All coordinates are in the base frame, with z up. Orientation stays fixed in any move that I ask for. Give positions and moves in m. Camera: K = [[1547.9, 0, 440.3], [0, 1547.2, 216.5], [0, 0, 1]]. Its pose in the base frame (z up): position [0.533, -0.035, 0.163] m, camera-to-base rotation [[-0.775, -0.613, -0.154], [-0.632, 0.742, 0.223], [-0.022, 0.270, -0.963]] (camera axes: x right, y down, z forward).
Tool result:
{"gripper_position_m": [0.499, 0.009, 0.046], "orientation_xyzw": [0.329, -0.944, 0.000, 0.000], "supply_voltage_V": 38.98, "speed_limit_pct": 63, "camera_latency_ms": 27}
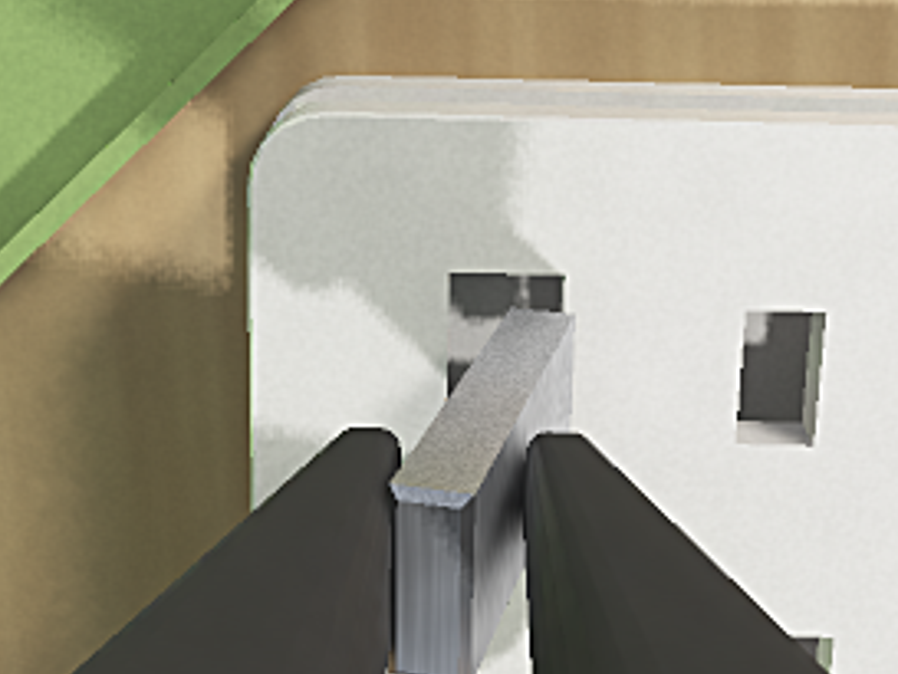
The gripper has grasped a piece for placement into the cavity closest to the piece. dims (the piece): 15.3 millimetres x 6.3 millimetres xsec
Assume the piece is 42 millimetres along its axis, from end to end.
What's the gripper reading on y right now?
0.009
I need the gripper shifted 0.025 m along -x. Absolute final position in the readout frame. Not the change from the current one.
[0.474, 0.009, 0.046]
